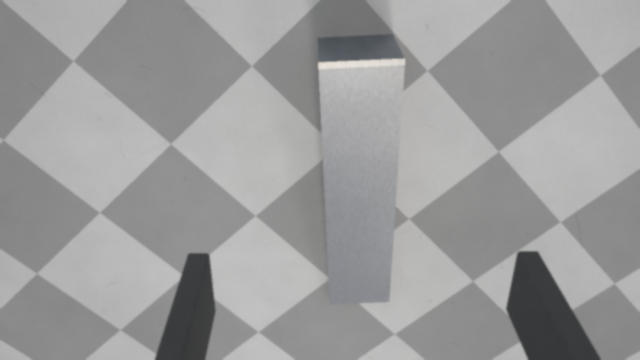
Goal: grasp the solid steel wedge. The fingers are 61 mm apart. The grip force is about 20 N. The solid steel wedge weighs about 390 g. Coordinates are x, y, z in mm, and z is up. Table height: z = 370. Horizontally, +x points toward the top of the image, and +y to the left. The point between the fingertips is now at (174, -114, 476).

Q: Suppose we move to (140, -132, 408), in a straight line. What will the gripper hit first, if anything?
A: Nothing
